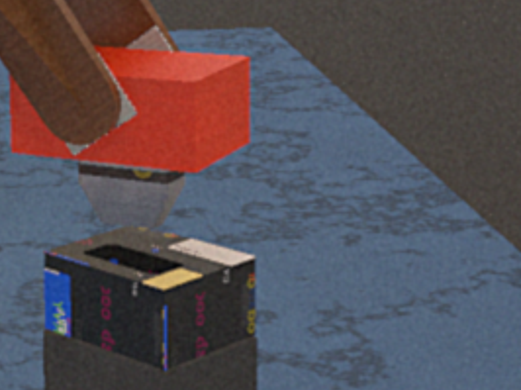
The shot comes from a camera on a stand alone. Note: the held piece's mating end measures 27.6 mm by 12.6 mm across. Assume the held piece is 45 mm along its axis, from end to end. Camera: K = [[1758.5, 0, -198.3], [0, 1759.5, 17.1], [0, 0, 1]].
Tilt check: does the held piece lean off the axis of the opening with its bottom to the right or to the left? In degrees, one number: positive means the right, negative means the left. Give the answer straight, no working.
0

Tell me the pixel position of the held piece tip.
[131, 222]

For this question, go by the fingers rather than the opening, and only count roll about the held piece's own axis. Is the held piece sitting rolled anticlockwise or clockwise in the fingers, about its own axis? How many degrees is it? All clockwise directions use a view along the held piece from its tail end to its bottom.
Clockwise, 1 degree

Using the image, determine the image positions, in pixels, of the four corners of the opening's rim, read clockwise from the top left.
[78, 252], [111, 242], [187, 264], [155, 276]

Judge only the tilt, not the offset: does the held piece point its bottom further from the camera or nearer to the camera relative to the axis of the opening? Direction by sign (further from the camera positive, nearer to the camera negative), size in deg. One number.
-1

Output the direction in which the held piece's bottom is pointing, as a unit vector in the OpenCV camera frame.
[0.05, 0.99, 0.16]

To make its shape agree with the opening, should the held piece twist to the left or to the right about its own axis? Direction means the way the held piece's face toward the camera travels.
Left

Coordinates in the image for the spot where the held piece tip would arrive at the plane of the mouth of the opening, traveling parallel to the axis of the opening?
[132, 263]

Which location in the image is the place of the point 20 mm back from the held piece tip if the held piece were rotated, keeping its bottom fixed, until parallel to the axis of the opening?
[131, 152]

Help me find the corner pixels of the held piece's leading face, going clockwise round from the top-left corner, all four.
[99, 222], [110, 215], [165, 222], [153, 229]

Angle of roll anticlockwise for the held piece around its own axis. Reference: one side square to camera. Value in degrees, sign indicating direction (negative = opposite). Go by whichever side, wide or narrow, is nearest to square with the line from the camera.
-25

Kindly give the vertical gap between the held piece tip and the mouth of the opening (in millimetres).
11.7 mm

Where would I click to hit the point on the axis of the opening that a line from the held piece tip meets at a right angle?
[132, 218]

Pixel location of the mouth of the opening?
[132, 258]

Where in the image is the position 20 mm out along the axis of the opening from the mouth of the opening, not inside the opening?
[131, 189]
